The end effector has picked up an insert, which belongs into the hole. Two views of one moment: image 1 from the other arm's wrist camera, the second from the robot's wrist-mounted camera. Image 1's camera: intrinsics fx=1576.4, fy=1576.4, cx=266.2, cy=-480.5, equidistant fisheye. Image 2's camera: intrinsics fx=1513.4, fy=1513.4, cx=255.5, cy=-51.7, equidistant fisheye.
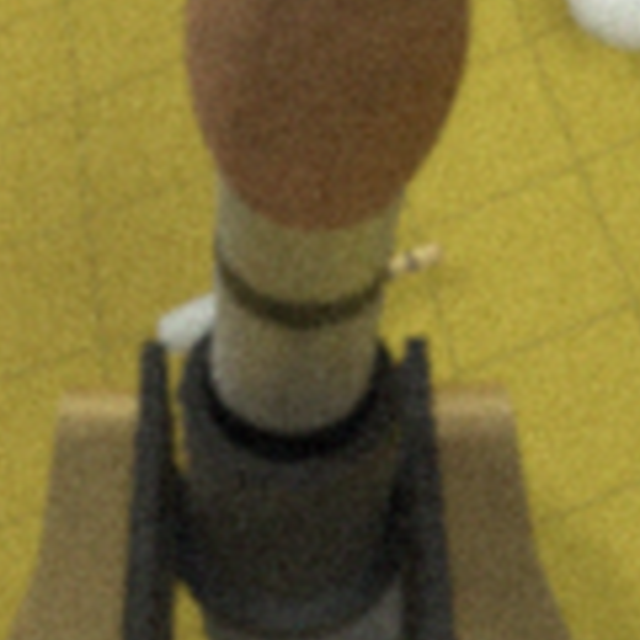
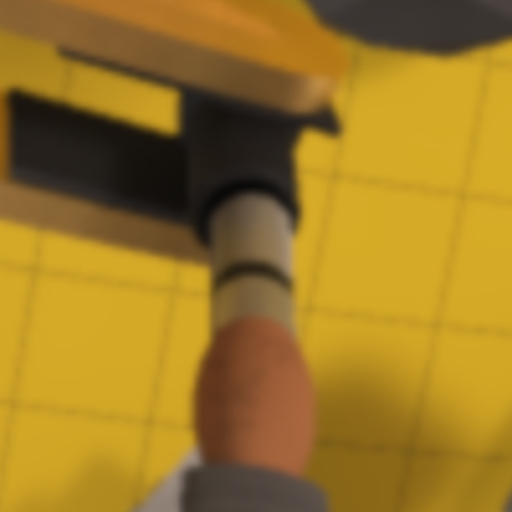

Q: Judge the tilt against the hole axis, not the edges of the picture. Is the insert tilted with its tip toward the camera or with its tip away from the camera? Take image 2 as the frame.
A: It's tilted 2° with its tip toward the camera.
